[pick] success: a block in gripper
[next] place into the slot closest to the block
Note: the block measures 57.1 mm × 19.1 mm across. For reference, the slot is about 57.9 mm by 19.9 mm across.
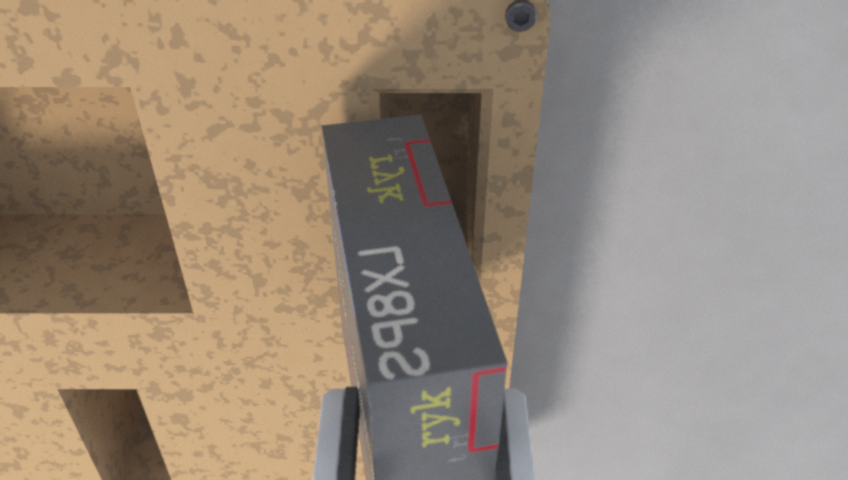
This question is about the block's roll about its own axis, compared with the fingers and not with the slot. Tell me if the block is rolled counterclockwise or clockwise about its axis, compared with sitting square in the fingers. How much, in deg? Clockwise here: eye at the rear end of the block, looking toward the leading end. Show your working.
Across its leading end, its midline runs from (332, 238) to (421, 226)
Square in the fingers, that would run from (332, 238) to (421, 226)
So it's rolled about 0°
=> 0°
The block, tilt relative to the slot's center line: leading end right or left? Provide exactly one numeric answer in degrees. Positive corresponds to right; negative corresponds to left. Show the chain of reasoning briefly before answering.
Leading end at (377, 232)
50 mm back along its center line: (421, 424)
If it were straight, that would be at (364, 429)
The difference has a component of 56.8 px right
At about 5.96 px/mm, that's 56.8 / 5.96 = 9.5 mm
Its rear end leans asin(9.5 / 50) = 11° that way, so its leading end points left
=> -11
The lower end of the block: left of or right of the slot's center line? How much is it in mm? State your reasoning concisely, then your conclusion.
Leading end at (377, 232), slot at (429, 213)
Gap along the axis ≈ 4.1 mm
Pushed straight in, it lands at (378, 220)
Its miss has a component of 51.3 px left
Scale that way ≈ 4.61 px/mm
Offset = 51.3 / 4.61 = 11.1 mm
=> Left, 11.1 mm
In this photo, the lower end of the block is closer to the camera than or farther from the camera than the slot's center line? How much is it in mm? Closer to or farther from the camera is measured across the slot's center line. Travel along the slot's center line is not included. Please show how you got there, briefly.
Leading end at (377, 232), slot at (429, 213)
Gap along the axis ≈ 4.1 mm
Pushed straight in, it lands at (378, 220)
Its miss has a component of 7.8 px farther from the camera
Scale that way ≈ 3.52 px/mm
Offset = 7.8 / 3.52 = 2.2 mm
=> Farther, 2.2 mm
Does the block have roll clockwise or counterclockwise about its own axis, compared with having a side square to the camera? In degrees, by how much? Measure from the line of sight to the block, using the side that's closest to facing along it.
Clockwise, 7°
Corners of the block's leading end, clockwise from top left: (321, 124), (421, 114), (421, 317), (341, 328)
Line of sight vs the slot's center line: 40°
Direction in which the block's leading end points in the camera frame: [-0.19, -0.65, 0.73]
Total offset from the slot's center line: 11.3 mm
